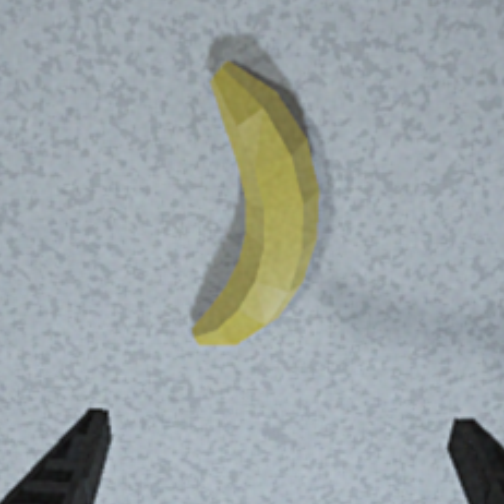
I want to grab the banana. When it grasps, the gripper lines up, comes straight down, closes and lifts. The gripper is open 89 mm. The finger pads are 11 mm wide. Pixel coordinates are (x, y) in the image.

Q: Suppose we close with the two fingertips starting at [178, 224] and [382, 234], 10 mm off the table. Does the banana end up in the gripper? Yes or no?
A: Yes
